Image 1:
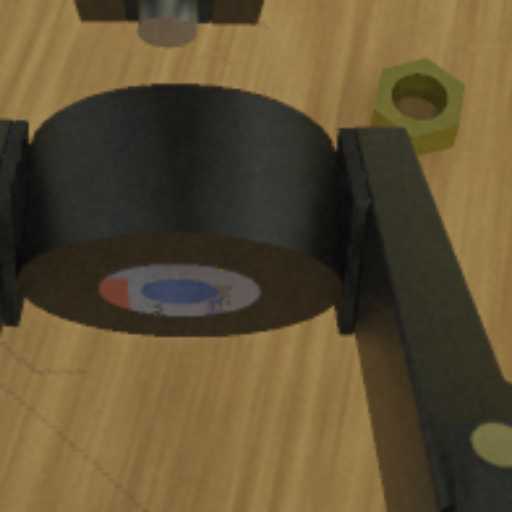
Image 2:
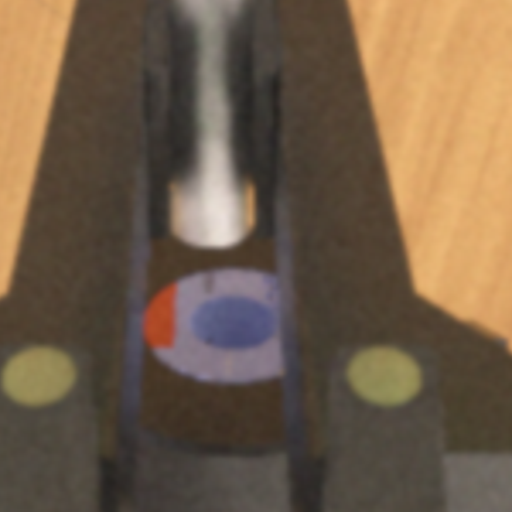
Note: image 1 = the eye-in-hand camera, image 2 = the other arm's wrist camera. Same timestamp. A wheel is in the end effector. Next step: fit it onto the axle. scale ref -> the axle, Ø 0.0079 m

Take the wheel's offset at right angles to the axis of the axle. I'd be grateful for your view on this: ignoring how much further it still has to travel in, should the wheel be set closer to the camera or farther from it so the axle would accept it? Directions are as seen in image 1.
closer
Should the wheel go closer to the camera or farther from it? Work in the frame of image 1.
Closer
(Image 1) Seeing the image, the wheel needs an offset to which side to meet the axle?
The left
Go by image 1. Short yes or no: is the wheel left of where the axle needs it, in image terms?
No
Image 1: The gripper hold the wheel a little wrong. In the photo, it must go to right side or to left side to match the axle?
Left side
